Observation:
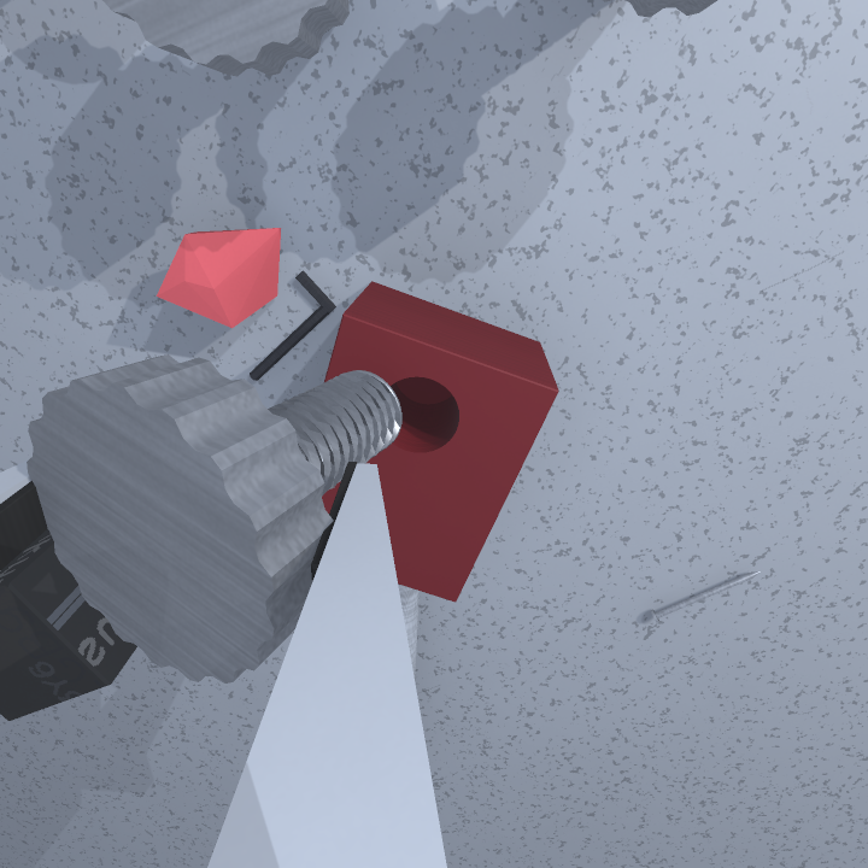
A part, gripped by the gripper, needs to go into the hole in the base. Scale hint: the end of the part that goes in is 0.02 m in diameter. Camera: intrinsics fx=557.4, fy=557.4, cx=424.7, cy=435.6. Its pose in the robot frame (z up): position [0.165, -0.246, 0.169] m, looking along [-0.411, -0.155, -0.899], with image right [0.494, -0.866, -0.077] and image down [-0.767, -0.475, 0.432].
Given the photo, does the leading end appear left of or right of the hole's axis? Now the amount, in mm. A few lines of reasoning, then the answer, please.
Leading end at [366, 409], hole at [418, 416]
Gap along the axis ≈ 9.7 mm
Pushed straight in, it lands at [373, 394]
Its miss has a component of 49.0 px left
Scale that way ≈ 4.03 px/mm
Offset = 49.0 / 4.03 = 12.2 mm
Answer: left, 12.2 mm
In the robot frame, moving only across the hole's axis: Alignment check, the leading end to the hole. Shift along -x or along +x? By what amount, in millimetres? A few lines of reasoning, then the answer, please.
Move right ≈ 12.2 mm, along [0.21, -0.98, 0.00]
Move farther from the camera ≈ 1.8 mm, along [-0.98, -0.21, 0.00]
x: 12.2 × 0.21 + 1.8 × -0.98 = 0.8 mm
Answer: +x, 0.8 mm
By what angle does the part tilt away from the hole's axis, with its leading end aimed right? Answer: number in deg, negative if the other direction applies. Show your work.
Leading end at [366, 409]
50 mm back along its center line: [199, 508]
If it were straight, that would be at [310, 539]
The difference has a component of 120.1 px left
At about 6.58 px/mm, that's 120.1 / 6.58 = 18.3 mm
Its rear end leans asin(18.3 / 50) = 21° that way, so its leading end points right
Answer: +21
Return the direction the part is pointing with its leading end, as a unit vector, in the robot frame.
[0.14, -0.34, -0.93]
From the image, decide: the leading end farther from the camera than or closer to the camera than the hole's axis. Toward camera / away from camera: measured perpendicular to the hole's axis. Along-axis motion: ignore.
closer
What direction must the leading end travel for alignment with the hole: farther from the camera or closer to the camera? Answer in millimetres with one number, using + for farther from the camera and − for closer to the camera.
+1.8
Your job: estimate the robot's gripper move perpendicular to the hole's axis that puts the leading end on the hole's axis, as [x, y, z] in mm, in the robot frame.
[0.8, -12.3, 0.0]
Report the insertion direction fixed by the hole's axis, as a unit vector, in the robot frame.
[0.00, 0.00, -1.00]
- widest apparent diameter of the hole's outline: 83 px
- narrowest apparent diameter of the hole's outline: 75 px
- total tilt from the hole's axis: 22°
